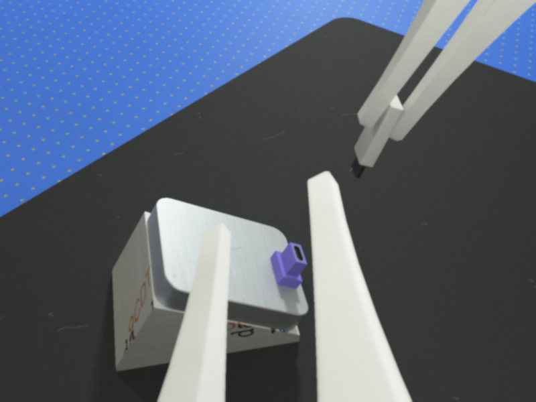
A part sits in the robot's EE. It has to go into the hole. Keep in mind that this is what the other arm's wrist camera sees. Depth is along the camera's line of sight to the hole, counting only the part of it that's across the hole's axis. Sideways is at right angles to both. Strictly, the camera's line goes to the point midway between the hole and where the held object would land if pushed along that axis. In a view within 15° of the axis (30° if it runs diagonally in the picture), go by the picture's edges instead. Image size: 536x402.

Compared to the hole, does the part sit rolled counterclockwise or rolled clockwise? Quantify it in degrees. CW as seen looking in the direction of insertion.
7.0 deg clockwise
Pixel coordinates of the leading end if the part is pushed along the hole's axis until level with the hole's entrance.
(295, 251)
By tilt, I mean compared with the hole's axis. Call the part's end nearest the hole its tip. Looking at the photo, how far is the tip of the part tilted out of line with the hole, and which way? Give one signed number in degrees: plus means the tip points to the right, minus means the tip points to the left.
7.8°
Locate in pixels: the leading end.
(355, 172)
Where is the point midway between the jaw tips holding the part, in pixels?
(377, 130)
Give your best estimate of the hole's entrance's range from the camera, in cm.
27.0 cm
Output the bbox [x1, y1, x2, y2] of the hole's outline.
[293, 245, 303, 260]
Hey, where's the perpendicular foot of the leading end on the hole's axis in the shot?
(358, 174)
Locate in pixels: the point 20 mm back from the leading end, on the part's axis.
(377, 130)
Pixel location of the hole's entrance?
(298, 253)
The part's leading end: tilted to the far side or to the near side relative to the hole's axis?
far side
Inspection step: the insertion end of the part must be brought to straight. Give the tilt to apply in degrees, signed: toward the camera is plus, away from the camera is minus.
6.5°
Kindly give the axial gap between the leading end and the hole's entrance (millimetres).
45.2
